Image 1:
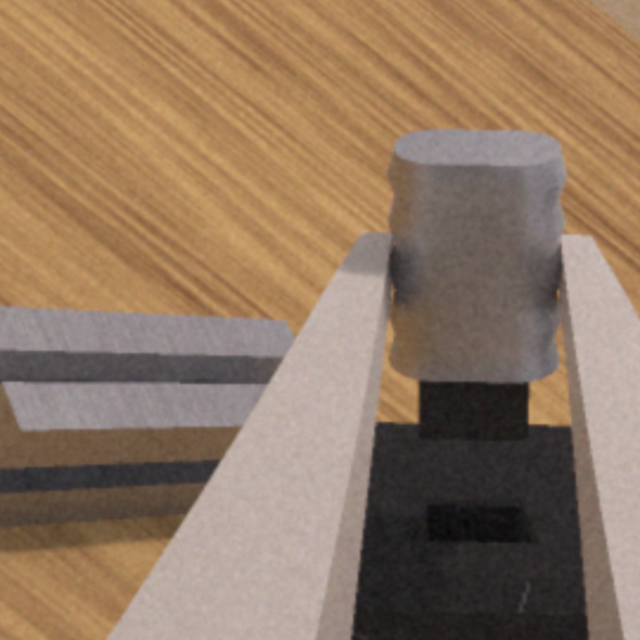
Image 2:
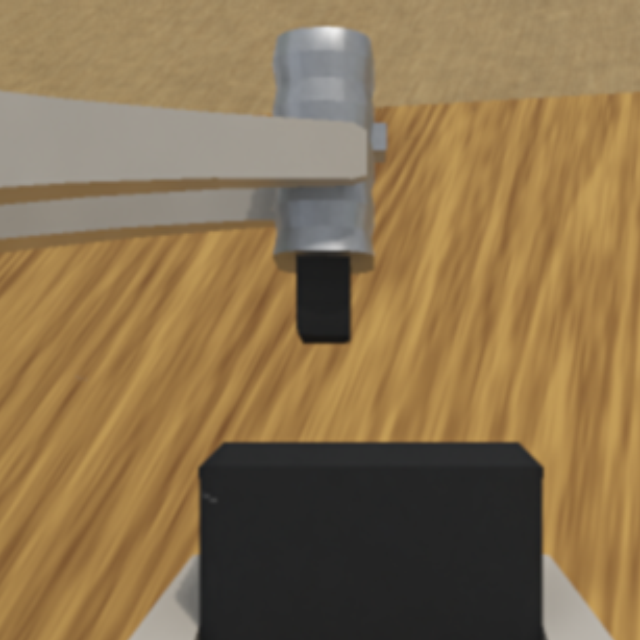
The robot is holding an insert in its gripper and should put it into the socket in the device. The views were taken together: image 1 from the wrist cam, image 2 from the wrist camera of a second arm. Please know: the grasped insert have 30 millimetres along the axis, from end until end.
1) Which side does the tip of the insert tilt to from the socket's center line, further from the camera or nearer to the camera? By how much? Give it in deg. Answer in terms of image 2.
0.0°
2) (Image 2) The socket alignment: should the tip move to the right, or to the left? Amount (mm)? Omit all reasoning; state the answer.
0.0 mm
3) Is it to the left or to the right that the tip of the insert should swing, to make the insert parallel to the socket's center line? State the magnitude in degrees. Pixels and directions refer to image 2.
0.0°
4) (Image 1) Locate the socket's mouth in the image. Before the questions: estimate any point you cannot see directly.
(472, 520)
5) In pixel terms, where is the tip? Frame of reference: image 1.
(473, 427)
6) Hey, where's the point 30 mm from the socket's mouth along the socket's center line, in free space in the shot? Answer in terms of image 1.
(475, 258)
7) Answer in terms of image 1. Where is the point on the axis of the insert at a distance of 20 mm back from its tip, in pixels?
(476, 247)
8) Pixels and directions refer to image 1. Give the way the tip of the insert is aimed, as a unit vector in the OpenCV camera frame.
[-0.01, 0.94, 0.35]
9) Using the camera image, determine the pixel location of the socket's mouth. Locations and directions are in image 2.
(325, 444)
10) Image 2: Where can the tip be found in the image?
(325, 339)
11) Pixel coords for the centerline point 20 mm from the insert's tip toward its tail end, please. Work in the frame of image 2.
(324, 151)
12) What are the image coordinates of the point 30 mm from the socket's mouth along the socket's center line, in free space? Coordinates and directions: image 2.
(324, 161)
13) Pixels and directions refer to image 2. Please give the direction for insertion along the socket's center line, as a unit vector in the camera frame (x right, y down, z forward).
[0.00, 1.00, 0.02]
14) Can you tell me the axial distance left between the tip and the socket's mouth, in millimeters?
11.1
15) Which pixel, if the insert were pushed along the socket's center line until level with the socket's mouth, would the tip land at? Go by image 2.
(325, 444)
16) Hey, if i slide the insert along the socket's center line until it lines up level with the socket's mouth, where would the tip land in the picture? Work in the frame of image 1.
(472, 520)
